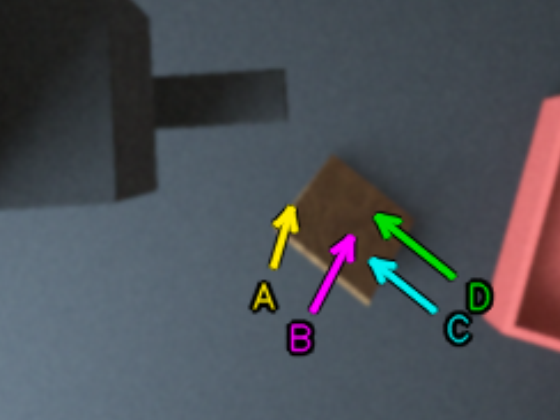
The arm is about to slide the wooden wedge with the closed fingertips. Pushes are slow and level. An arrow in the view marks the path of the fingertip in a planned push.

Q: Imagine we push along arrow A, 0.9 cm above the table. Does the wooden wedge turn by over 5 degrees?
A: Yes
